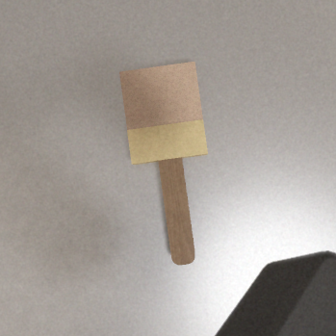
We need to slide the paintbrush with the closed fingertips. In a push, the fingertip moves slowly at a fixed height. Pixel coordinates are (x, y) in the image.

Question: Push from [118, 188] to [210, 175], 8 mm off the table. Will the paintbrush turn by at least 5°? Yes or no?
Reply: Yes
